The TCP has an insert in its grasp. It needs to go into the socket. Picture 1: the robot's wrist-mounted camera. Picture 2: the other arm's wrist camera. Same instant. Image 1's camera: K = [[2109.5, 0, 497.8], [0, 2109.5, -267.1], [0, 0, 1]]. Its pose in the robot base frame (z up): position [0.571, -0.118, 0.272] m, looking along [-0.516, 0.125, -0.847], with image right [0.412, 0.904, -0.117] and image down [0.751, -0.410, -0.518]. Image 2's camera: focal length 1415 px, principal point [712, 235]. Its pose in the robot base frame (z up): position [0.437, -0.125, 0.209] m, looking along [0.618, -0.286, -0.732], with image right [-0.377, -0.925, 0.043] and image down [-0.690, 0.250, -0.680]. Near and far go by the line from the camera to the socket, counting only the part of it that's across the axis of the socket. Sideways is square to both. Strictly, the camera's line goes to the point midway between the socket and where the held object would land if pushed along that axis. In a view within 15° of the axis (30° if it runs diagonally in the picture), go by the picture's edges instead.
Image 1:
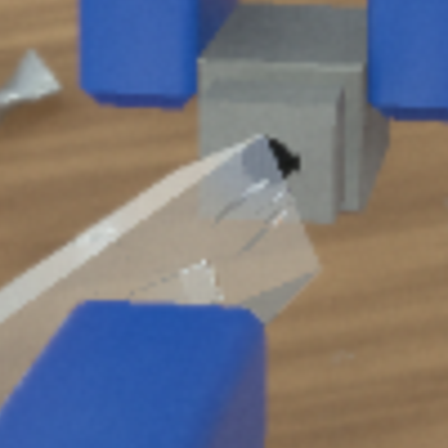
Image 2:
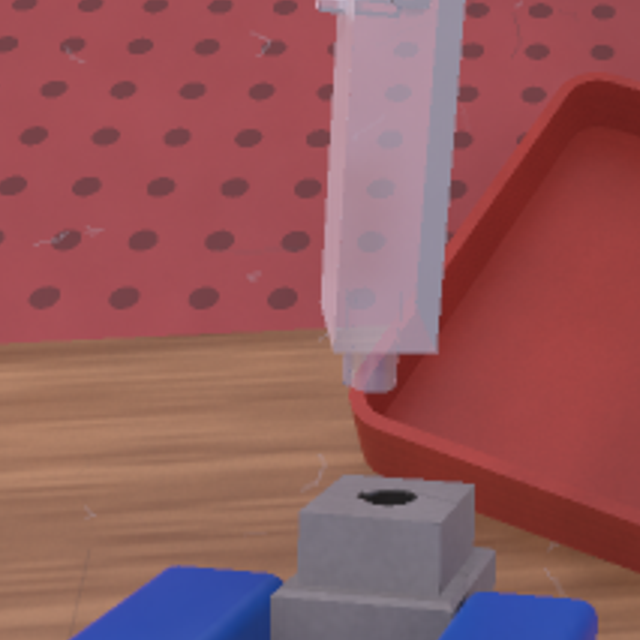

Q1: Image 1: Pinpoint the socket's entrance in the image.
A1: [267, 162]
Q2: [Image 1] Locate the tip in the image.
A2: [265, 204]
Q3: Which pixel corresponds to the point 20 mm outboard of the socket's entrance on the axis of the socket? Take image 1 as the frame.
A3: [215, 259]
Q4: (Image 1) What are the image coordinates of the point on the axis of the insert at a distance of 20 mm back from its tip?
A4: [183, 273]
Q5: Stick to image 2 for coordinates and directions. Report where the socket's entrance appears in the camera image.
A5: [390, 497]
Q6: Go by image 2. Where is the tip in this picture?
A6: [372, 384]
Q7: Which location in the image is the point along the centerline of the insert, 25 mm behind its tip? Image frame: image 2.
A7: [394, 67]
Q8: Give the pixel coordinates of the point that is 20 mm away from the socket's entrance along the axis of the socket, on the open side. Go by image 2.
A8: [395, 245]
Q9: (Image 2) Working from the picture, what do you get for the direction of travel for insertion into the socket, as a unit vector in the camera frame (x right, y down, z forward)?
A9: [-0.05, 0.99, 0.13]
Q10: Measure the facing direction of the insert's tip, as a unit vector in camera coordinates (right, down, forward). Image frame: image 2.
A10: [-0.13, 0.96, 0.26]
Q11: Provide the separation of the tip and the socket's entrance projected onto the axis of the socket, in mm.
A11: 9.0 mm
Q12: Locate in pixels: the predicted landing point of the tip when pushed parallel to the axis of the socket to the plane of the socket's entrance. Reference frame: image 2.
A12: [370, 495]
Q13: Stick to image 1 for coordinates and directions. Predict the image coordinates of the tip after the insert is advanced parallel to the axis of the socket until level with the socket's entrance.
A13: [286, 163]
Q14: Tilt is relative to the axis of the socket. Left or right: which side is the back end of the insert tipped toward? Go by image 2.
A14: Right
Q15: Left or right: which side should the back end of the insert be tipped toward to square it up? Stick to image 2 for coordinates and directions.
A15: Left
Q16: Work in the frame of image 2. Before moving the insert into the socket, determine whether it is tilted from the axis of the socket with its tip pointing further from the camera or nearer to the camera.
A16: further
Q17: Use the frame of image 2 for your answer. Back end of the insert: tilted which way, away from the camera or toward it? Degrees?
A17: Toward the camera, 8.9°
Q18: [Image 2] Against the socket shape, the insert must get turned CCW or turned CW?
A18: CW
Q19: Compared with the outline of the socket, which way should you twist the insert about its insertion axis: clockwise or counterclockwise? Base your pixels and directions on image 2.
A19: Twist it clockwise.
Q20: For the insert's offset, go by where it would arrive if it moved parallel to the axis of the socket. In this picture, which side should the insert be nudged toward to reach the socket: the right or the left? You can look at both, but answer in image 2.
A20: It should be nudged toward the right.
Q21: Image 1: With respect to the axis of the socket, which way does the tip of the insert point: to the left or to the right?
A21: right
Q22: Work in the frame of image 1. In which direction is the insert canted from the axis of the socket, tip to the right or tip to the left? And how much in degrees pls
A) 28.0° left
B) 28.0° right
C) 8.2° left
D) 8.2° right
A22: D
